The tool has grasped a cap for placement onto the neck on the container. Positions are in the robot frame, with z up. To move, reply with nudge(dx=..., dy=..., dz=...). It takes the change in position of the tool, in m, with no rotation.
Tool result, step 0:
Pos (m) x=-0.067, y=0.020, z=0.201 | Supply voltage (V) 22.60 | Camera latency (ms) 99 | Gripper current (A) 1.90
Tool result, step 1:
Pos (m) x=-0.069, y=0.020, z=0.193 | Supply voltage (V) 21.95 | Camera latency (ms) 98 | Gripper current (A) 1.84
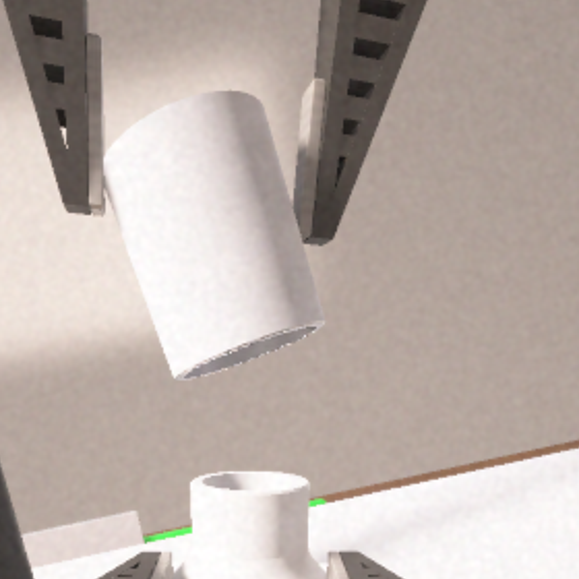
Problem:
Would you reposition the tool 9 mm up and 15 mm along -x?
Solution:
nudge(dx=-0.015, dy=0.000, dz=0.009)

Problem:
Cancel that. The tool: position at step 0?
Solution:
x=-0.067, y=0.020, z=0.201
